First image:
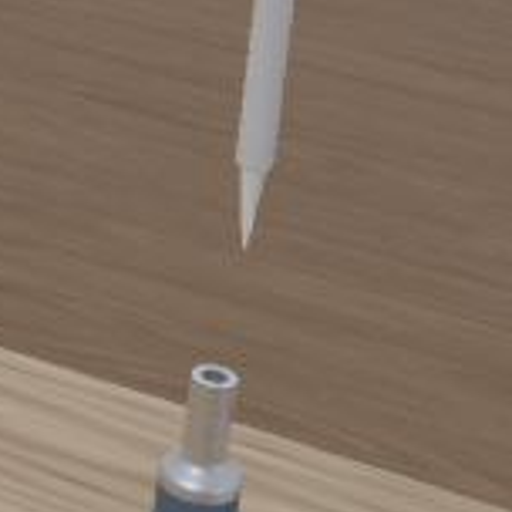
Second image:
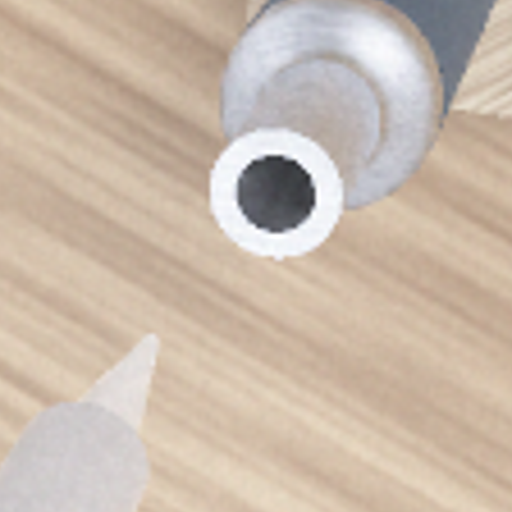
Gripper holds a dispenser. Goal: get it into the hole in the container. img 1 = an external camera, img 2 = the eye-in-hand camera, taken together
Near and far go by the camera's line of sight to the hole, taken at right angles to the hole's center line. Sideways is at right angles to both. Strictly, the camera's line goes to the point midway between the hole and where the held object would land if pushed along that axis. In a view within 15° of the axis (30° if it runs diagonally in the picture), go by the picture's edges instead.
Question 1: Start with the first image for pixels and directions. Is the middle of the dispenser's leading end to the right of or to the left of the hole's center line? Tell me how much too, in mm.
Right, 3 mm
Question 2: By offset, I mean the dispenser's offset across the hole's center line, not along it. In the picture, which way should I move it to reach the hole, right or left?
left
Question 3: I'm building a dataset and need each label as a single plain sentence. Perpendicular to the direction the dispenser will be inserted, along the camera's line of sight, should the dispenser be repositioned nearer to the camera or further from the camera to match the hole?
It should be repositioned nearer to the camera.
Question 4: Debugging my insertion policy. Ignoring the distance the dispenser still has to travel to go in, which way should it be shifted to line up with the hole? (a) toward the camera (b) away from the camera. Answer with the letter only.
a
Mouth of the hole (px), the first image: (214, 376)
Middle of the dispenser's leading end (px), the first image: (244, 246)
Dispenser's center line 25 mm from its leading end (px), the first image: (254, 162)
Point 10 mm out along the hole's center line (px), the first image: (219, 344)
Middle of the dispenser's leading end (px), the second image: (151, 341)
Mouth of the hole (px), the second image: (275, 194)
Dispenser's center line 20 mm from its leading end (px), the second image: (96, 437)
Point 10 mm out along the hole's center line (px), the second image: (255, 227)
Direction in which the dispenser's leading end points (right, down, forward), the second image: [0.26, -0.43, 0.86]
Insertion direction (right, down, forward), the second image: [0.28, -0.43, 0.86]
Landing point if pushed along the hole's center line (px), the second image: (244, 192)
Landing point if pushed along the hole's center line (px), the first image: (225, 377)
